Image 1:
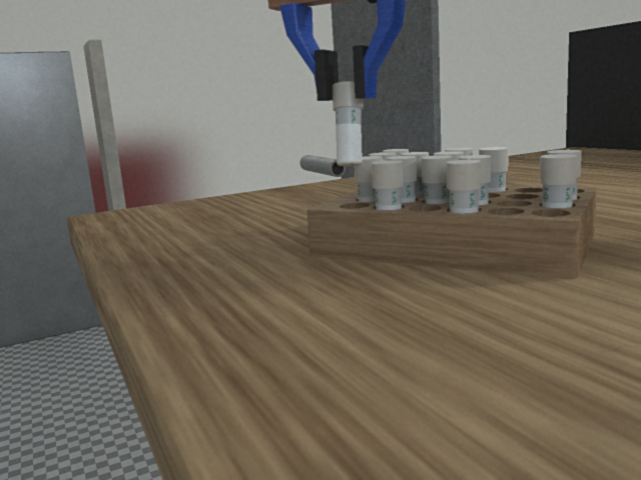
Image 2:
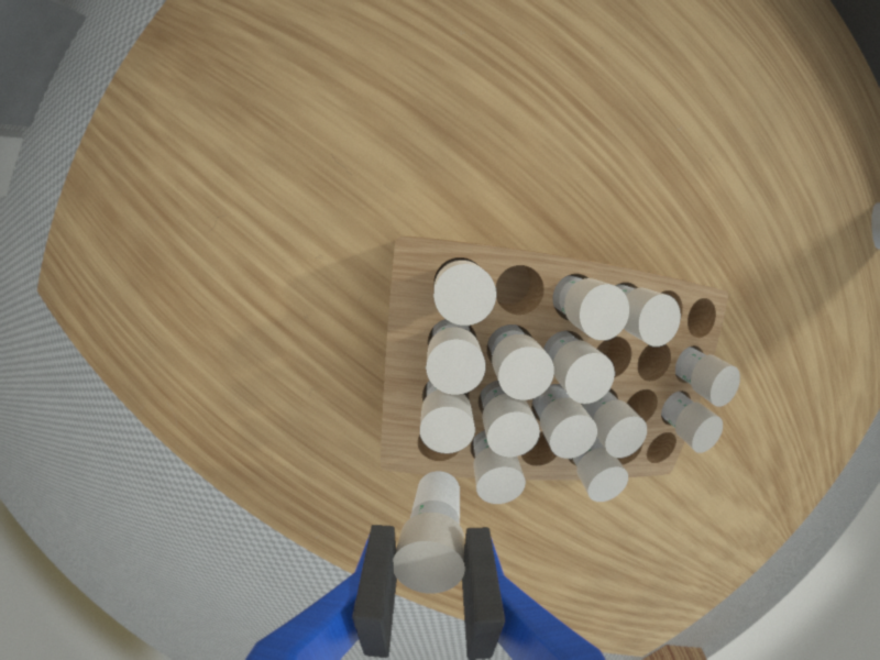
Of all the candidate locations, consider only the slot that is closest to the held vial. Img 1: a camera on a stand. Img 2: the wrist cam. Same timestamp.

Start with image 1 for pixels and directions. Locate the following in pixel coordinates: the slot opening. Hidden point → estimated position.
(354, 205)
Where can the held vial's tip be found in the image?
(349, 164)
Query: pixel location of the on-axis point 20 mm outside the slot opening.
(352, 174)
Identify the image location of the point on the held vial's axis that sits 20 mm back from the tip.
(348, 132)
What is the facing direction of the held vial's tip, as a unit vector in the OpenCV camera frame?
[0.02, 1.00, -0.02]
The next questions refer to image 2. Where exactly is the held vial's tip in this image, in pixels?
(438, 488)
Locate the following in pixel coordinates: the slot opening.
(439, 443)
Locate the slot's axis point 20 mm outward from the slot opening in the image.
(439, 470)
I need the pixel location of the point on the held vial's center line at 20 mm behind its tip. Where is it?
(435, 514)
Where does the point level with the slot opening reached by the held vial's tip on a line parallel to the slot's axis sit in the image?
(438, 450)
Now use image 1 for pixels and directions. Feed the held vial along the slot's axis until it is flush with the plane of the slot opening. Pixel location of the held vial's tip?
(351, 206)
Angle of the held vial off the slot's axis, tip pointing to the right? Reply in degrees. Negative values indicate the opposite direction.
-2
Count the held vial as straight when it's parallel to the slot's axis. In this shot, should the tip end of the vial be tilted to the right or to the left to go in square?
It should be tilted to the right.
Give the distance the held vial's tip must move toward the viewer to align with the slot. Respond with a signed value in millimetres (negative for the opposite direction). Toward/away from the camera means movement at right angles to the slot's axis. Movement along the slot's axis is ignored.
-3.3
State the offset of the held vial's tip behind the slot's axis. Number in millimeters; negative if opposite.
-3.3
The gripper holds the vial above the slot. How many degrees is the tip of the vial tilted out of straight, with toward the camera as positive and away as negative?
+14°
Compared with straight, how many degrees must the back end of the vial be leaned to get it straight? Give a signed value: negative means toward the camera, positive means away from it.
-14°
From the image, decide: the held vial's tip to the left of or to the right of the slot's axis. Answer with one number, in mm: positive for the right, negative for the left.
-1.7
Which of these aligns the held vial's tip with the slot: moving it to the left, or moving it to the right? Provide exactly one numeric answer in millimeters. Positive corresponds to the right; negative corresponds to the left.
1.7
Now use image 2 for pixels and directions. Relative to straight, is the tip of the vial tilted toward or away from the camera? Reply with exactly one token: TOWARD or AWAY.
AWAY
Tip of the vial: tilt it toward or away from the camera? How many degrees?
Toward, 14°
